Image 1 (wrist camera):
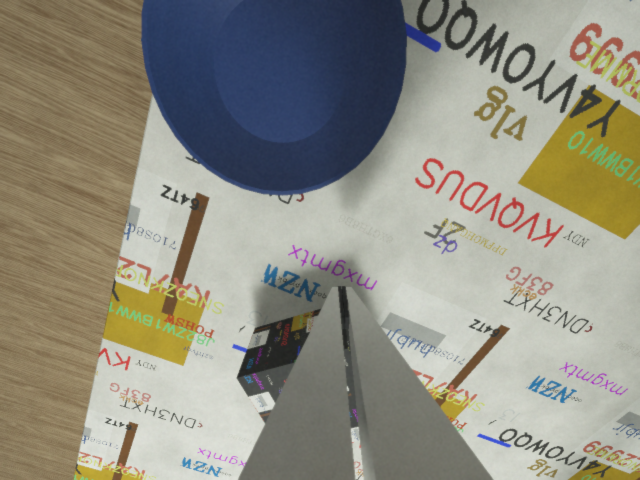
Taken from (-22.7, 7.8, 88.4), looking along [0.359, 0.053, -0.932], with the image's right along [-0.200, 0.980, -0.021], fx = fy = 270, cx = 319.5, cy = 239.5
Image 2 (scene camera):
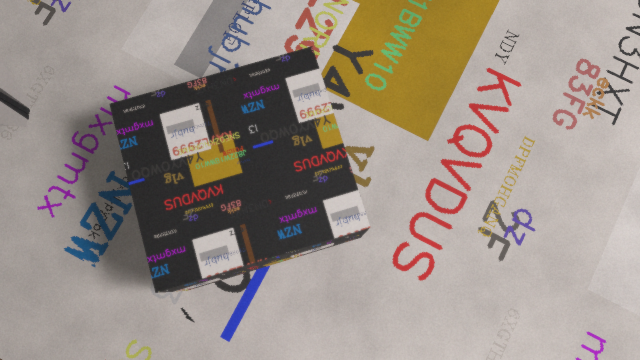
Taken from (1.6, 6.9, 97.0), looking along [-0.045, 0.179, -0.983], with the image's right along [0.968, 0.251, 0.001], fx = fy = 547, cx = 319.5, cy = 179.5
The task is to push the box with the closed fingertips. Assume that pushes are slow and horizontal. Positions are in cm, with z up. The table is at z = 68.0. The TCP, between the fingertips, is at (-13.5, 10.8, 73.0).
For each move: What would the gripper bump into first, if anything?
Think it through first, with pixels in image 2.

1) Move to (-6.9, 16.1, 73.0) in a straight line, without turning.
Path of the gripper's tip: (20, 114) to (192, 42)
Height above the table: 5.0 cm to 5.0 cm
Nothing is in the way.
Answer: Nothing
